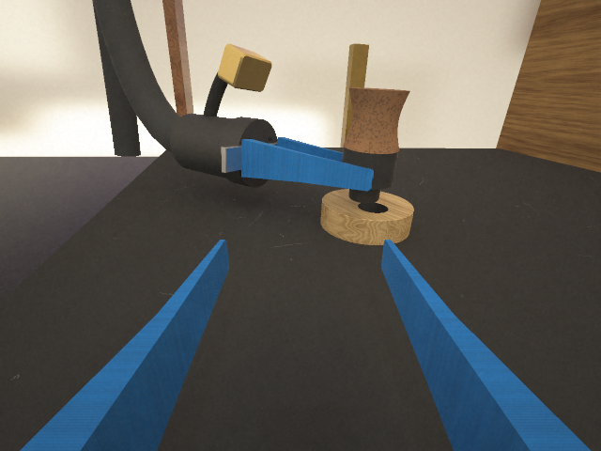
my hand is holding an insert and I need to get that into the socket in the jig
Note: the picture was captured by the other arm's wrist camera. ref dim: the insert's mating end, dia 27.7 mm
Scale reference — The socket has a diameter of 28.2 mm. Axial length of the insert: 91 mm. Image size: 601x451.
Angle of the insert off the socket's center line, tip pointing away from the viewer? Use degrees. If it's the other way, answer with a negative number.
2

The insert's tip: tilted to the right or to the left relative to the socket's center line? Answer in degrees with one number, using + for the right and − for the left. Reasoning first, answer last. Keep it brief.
Tip at [363, 197]
50 mm back along its center line: [371, 142]
If it were straight, that would be at [370, 142]
The difference has a component of 0.6 px to the right
At about 1.2 px/mm, that's 0.6 / 1.2 = 0.5 mm
Its top leans asin(0.5 / 50) = 1° that way, so its tip points to the left
Answer: -1

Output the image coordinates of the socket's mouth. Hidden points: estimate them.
[372, 207]

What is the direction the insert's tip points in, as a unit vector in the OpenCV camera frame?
[-0.05, 0.90, 0.44]

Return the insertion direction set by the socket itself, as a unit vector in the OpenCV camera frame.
[-0.04, 0.91, 0.41]

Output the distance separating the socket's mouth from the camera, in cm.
28.4 cm

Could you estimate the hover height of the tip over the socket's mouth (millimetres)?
9.3

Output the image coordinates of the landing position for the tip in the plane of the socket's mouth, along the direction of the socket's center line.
[362, 207]
